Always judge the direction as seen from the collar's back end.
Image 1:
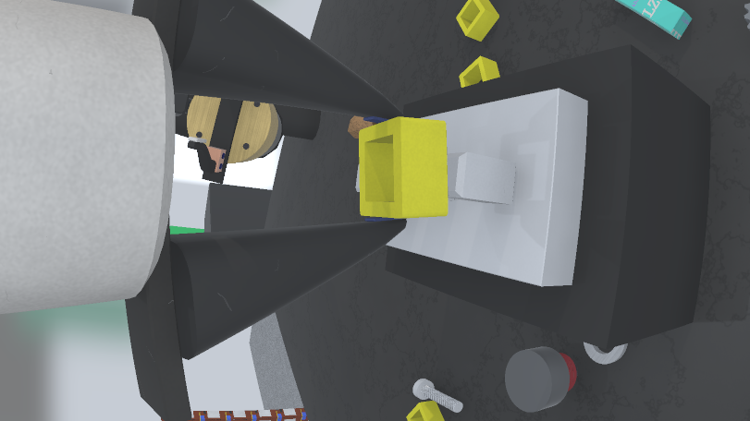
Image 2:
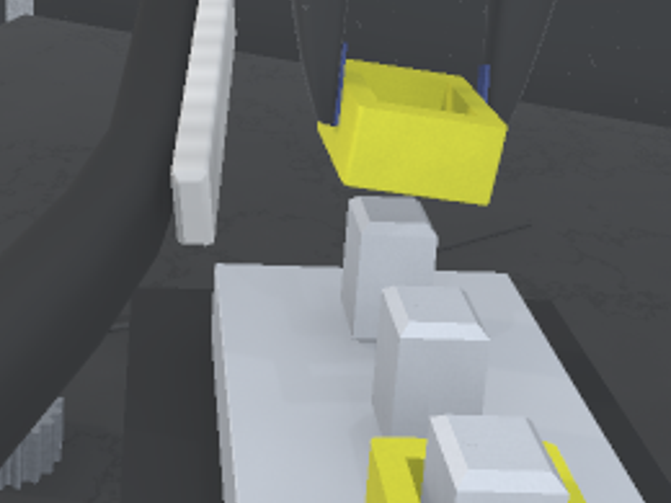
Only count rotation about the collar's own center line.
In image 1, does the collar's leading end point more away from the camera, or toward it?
away
